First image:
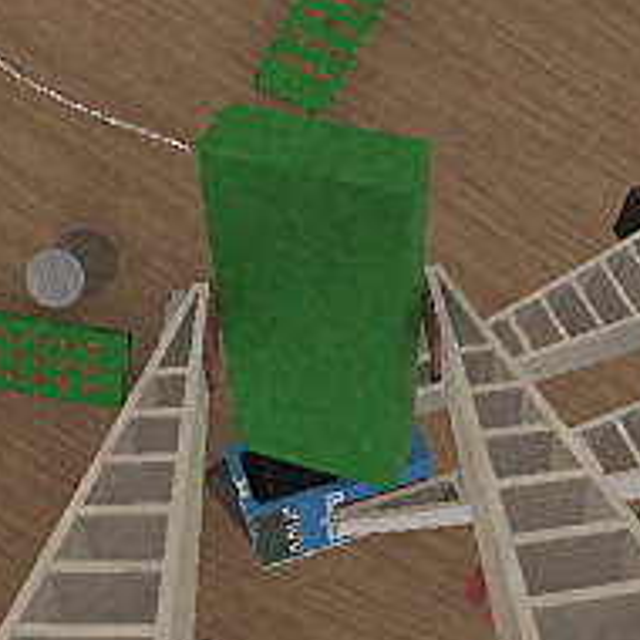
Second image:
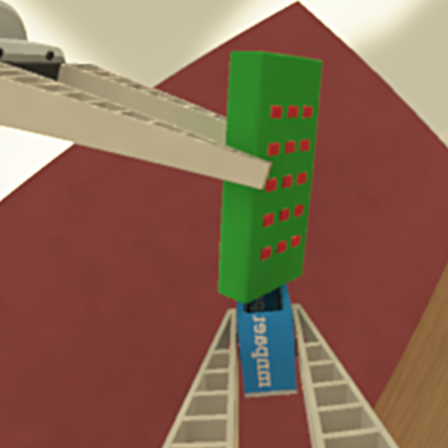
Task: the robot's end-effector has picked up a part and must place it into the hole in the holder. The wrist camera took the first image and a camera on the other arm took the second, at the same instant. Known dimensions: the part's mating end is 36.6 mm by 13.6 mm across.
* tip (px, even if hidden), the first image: (324, 446)
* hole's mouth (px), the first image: (326, 452)
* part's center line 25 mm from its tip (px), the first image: (321, 375)
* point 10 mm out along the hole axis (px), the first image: (325, 432)
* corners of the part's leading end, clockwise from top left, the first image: (260, 405), (410, 445), (393, 490), (239, 446)
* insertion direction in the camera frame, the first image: [0.05, 0.72, 0.69]
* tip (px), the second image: (262, 283)
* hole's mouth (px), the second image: (262, 291)
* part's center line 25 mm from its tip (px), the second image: (267, 221)
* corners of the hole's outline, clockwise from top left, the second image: (244, 275), (278, 273), (285, 310), (243, 313)
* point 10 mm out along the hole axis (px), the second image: (260, 267)
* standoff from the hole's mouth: 3.1 mm
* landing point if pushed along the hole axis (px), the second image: (262, 291)
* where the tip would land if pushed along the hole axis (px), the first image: (325, 452)
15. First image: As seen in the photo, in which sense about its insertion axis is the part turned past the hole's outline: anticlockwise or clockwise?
clockwise
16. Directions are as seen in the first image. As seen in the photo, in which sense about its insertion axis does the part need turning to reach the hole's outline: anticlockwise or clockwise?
anticlockwise
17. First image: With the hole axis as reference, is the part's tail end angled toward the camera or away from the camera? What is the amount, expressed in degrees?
9° away
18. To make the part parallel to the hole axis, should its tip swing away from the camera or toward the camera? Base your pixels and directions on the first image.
away
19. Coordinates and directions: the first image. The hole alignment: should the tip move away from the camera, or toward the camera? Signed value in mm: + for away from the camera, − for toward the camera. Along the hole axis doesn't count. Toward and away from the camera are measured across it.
0.0
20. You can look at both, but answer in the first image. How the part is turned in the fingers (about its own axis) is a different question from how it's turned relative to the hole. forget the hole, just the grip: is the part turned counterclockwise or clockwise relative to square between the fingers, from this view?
clockwise
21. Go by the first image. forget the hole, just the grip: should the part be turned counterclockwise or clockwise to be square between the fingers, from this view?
counterclockwise
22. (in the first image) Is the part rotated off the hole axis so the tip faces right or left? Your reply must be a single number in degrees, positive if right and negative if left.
-1
